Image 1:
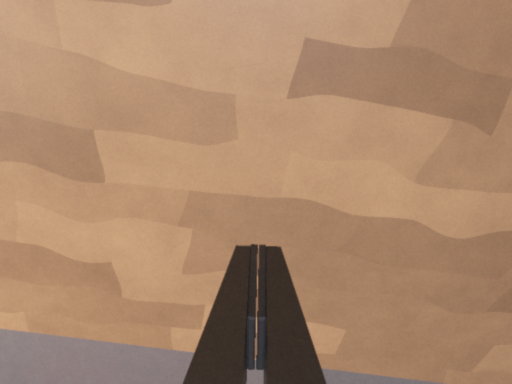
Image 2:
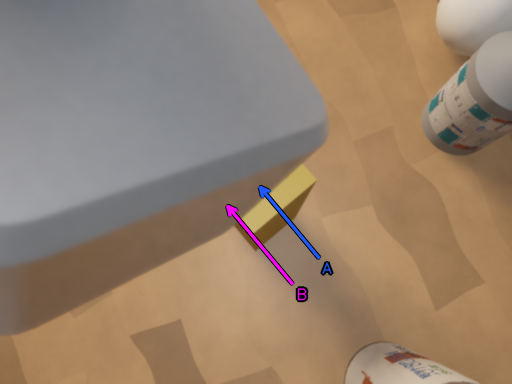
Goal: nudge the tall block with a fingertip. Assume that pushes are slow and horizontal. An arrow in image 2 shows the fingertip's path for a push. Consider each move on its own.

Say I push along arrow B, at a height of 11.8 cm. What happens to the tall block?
It starts to tip over.

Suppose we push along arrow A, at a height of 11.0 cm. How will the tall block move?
It starts to tip over.
